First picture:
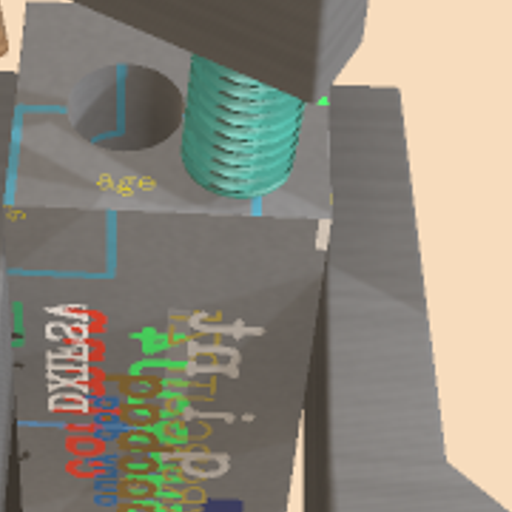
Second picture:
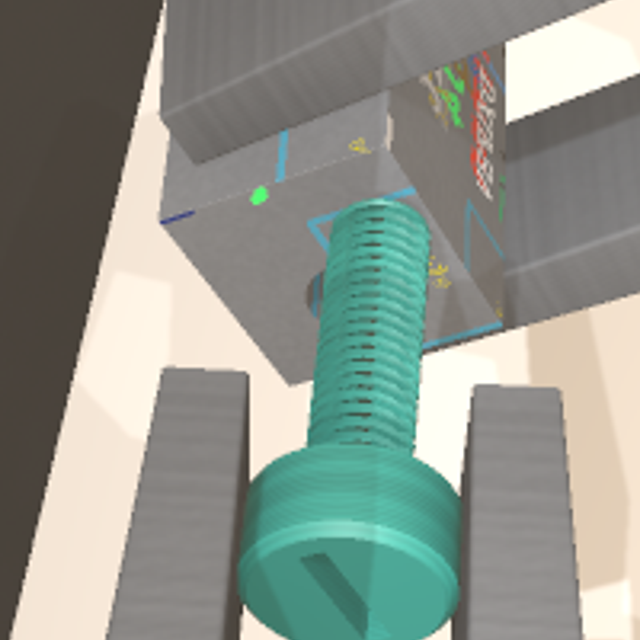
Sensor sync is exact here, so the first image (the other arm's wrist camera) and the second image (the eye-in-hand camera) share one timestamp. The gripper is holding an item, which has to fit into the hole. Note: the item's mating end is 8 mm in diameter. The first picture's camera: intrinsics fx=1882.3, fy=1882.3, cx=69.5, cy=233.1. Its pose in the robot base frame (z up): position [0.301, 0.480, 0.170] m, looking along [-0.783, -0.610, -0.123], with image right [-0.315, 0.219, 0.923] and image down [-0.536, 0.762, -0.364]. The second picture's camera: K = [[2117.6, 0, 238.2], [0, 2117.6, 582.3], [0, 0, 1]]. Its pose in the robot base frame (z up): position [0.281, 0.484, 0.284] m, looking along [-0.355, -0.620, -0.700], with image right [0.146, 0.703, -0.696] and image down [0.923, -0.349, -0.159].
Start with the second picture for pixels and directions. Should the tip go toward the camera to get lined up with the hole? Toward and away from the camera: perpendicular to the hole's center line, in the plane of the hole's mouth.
No
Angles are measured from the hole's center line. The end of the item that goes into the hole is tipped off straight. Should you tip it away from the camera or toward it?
toward
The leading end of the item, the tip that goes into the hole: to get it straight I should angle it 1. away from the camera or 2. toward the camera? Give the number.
2
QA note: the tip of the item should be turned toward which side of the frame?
Left
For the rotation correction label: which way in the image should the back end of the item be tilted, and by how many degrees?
Right, 2°
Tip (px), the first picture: (237, 157)
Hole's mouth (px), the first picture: (125, 106)
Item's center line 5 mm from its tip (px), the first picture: (244, 108)
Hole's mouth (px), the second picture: (356, 298)
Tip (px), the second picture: (380, 233)
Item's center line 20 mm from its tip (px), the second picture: (361, 431)
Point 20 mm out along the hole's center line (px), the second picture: (344, 496)
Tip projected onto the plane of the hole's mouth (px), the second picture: (381, 215)
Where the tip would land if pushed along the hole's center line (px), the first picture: (235, 175)
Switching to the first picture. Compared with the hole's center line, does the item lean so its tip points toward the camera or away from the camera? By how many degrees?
Toward, 1°
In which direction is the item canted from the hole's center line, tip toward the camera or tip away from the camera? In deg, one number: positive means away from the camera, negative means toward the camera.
-1
